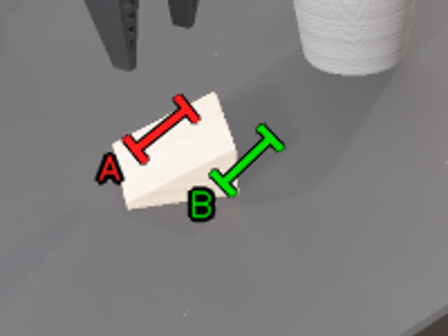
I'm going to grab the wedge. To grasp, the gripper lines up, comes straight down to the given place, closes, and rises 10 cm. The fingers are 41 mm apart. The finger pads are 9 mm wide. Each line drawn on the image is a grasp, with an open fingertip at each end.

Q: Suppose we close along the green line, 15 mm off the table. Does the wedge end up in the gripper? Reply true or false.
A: false
